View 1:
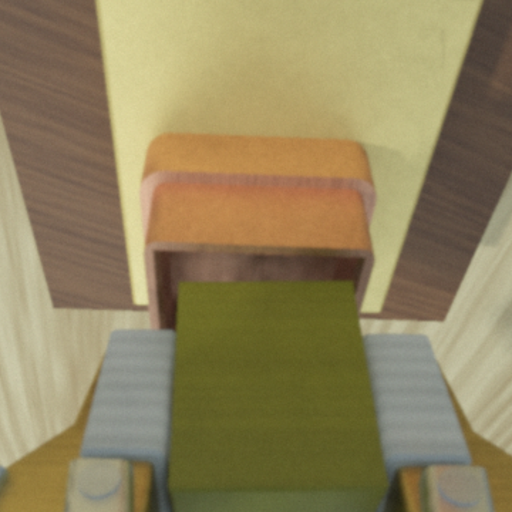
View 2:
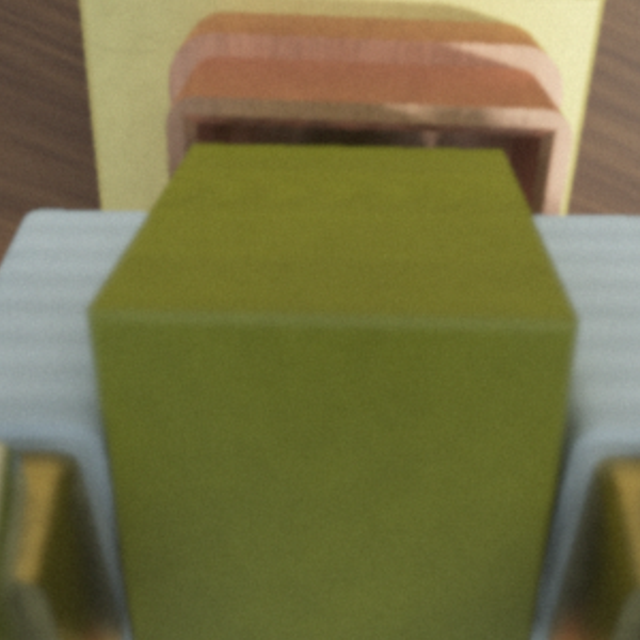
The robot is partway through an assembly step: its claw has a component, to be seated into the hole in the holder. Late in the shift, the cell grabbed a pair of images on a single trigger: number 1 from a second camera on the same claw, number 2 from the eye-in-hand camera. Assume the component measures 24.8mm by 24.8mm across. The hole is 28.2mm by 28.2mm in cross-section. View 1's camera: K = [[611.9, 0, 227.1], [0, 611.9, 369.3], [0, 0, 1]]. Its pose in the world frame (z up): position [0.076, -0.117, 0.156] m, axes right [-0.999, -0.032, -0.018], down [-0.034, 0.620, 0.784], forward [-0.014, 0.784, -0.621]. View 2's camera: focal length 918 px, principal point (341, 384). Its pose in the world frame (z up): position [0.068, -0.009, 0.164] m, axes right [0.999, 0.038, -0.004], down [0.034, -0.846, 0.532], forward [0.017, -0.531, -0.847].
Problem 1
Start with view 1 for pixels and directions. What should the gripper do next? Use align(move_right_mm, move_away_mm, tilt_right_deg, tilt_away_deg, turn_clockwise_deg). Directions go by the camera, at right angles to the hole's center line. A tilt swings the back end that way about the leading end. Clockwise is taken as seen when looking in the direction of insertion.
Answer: align(-1.4, -0.9, -1, -3, 2)

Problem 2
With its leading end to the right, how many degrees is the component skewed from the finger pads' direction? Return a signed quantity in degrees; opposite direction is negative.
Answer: -2
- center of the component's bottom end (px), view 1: (261, 333)
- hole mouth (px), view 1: (252, 325)
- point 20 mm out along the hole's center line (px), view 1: (254, 431)
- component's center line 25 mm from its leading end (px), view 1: (269, 477)
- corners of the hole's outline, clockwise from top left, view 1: (159, 254), (358, 261), (326, 381), (168, 376)
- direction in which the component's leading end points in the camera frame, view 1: [-0.01, -0.81, 0.58]
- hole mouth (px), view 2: (361, 290)
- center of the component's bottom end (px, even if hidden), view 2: (345, 287)
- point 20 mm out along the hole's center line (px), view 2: (365, 417)
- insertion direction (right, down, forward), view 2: [0.00, -0.53, 0.85]
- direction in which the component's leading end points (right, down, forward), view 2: [0.03, -0.49, 0.87]
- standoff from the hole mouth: 1 mm
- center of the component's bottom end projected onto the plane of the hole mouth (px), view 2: (345, 282)
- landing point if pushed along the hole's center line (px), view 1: (261, 329)

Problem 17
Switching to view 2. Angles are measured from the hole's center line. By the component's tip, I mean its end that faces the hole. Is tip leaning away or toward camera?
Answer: away

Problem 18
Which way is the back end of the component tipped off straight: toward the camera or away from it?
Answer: The back end is tipped toward the camera.
